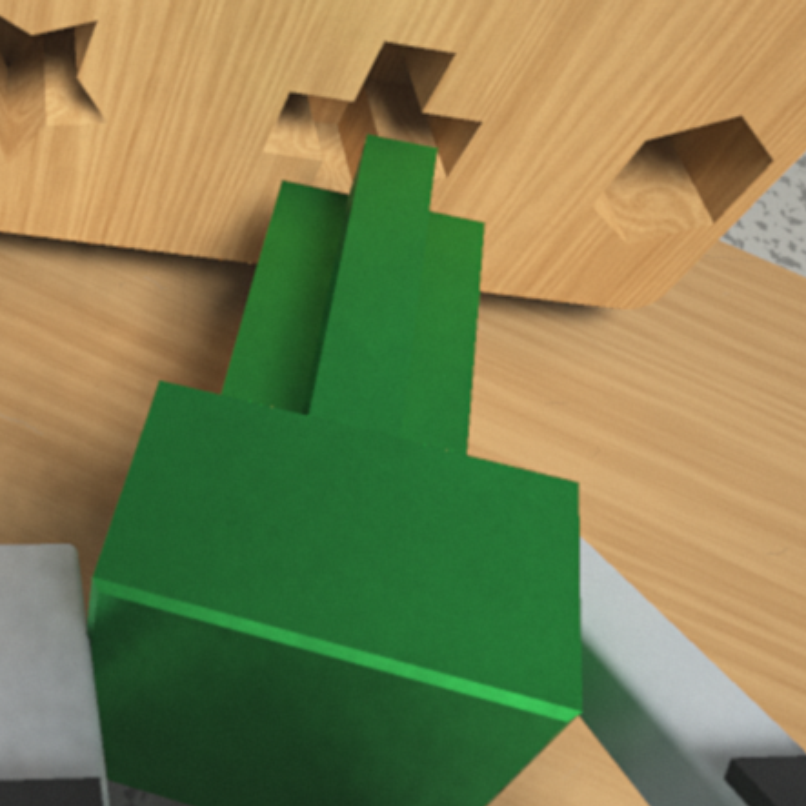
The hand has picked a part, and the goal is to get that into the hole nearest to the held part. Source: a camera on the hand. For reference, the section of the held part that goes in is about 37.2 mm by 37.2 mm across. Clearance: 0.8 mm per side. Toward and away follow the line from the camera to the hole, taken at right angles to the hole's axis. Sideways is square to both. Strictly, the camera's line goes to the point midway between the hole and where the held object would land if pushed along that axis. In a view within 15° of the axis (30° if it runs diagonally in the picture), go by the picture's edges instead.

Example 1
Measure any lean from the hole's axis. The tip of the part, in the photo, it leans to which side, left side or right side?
right
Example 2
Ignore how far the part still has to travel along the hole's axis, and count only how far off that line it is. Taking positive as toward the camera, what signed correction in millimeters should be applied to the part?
+6.4 mm
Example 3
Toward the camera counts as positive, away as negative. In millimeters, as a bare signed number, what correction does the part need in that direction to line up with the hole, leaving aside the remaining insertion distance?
6.4
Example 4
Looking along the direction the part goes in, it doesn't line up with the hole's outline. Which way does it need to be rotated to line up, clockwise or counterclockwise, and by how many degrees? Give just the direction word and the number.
clockwise 10
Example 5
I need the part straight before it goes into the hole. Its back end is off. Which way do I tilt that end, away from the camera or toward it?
Away from the camera.
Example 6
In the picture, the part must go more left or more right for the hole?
More right
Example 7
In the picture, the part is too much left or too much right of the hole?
Too much left
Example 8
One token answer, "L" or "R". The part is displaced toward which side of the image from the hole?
L
